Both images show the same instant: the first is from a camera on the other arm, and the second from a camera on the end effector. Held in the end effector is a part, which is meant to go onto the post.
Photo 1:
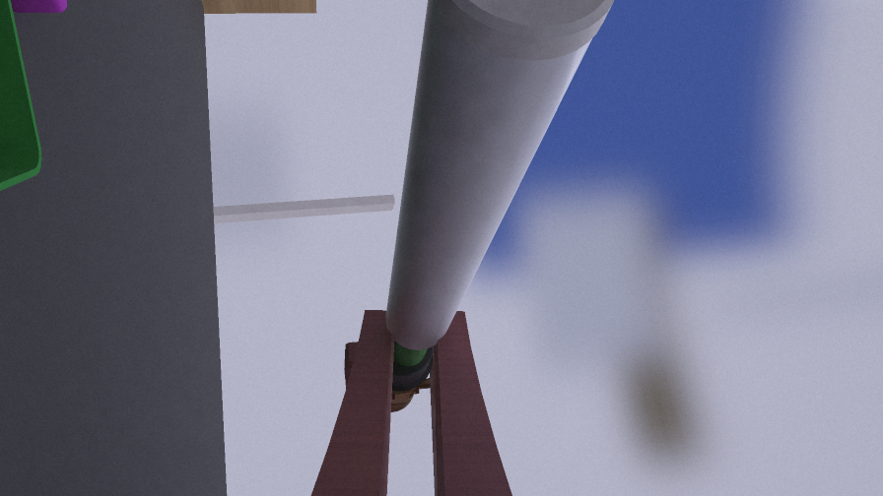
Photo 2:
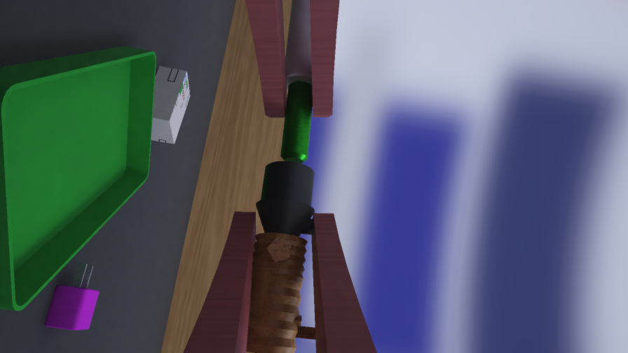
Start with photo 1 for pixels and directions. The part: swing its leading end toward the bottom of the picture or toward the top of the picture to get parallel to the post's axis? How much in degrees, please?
2.2 degrees down
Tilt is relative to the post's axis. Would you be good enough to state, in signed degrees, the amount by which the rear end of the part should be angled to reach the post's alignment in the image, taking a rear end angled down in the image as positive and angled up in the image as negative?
-2.2°
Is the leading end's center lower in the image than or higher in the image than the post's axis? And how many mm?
2.1 mm higher
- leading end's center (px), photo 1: [403, 344]
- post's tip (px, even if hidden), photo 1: [407, 350]
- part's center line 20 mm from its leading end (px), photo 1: [398, 362]
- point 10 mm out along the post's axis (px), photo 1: [405, 357]
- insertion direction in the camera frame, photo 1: [0.12, -0.39, -0.92]
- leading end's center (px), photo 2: [289, 170]
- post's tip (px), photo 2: [293, 160]
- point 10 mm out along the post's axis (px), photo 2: [290, 188]
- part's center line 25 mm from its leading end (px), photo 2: [281, 240]
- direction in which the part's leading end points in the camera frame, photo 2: [0.10, -0.93, 0.36]
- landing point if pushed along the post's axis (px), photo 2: [290, 162]
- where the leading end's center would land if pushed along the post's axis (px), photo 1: [403, 342]
